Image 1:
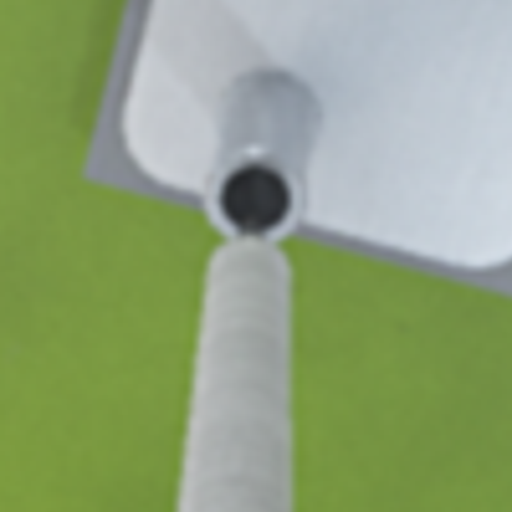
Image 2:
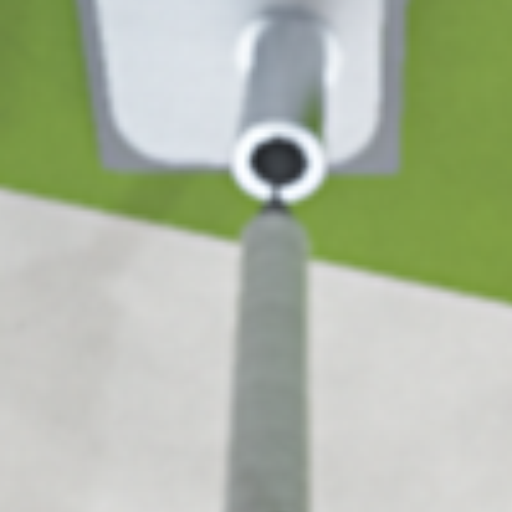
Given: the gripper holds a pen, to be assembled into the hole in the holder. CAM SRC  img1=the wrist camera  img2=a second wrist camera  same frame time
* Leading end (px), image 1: (251, 220)
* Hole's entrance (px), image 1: (255, 199)
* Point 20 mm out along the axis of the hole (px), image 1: (245, 257)
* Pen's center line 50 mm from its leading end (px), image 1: (239, 450)
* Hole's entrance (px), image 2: (278, 162)
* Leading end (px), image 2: (275, 189)
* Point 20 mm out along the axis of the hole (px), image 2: (271, 235)
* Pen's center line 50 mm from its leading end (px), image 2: (270, 401)
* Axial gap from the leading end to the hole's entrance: 8 mm
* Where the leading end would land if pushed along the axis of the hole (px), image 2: (278, 162)
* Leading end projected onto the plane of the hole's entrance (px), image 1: (255, 199)
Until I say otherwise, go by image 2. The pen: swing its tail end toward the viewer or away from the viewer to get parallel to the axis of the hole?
Away
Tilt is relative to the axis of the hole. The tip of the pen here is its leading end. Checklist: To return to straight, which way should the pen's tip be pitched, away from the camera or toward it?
The tip should be pitched 3° toward the camera.
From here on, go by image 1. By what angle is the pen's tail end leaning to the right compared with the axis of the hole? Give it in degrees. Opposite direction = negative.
+3
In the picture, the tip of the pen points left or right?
left
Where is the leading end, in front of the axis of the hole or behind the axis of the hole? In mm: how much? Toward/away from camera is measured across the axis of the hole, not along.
0 mm
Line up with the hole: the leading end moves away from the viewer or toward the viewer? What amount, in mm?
0 mm
